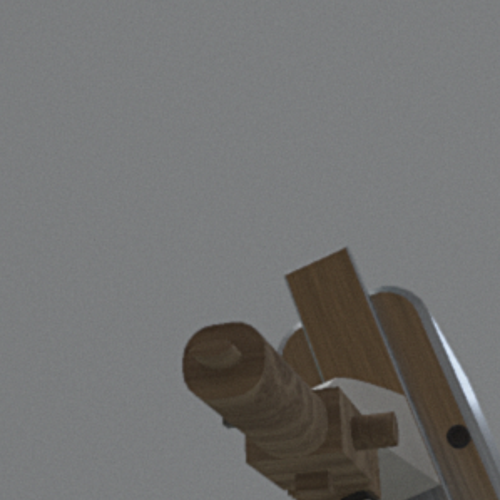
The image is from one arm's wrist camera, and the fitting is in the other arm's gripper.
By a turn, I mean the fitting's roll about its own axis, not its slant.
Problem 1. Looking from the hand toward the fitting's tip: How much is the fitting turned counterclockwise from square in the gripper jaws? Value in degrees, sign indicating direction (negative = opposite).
17

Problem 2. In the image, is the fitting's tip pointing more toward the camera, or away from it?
toward
